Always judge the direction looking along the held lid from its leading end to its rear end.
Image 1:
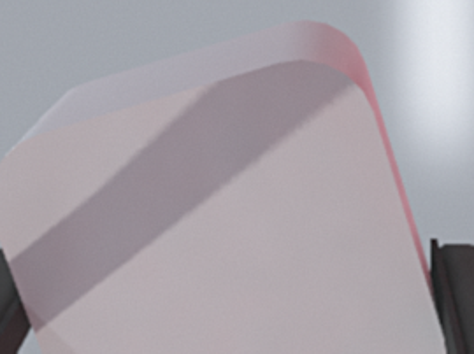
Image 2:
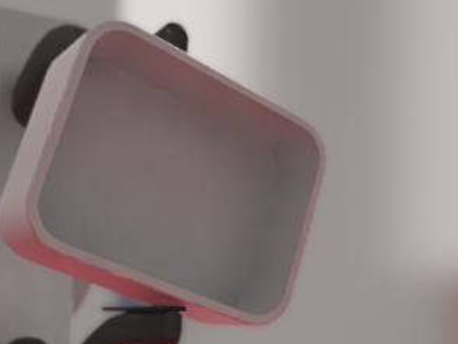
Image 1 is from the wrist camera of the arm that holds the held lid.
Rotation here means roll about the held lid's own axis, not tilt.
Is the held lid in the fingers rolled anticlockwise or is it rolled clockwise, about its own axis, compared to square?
clockwise

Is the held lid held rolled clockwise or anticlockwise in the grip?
clockwise
